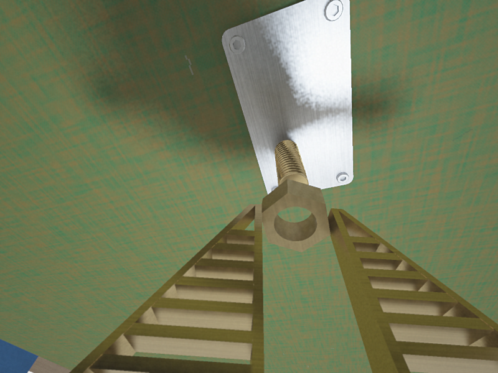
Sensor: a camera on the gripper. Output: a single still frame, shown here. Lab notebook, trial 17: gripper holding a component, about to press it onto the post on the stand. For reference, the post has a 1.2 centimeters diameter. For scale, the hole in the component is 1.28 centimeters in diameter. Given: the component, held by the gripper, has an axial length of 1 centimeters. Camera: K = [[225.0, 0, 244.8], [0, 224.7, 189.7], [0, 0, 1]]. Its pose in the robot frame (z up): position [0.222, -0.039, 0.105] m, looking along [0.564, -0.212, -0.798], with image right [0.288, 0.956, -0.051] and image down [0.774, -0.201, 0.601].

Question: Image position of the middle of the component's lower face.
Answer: [293, 207]

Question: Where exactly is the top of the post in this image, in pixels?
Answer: [293, 185]

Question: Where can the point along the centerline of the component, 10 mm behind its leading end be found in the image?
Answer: [295, 224]

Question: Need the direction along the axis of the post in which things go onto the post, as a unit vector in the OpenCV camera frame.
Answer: [0.05, -0.60, 0.80]

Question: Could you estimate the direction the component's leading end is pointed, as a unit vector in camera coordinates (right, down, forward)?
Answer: [0.15, -0.46, 0.87]

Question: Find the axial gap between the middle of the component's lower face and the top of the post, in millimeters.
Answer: 12.5

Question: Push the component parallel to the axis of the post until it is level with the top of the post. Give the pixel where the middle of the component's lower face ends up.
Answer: [289, 185]

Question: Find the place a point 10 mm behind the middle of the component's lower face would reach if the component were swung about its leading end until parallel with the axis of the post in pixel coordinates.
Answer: [297, 228]

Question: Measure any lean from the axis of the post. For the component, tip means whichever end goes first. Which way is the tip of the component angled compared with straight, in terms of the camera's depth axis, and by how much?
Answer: Away from the camera, 10°

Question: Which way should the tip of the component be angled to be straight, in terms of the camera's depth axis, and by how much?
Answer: Toward the camera, 10°

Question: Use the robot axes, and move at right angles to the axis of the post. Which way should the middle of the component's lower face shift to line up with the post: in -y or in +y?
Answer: +y

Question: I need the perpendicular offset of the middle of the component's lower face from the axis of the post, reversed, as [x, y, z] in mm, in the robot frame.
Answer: [0.4, 1.3, 0.0]

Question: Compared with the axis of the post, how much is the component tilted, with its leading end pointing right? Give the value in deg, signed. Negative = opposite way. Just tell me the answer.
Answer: 3

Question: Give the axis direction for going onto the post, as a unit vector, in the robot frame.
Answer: [0.00, 0.00, -1.00]

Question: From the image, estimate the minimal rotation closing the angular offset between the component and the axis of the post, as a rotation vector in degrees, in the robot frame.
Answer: [-3, 11, 0]

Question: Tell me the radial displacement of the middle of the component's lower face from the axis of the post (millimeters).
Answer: 1.4
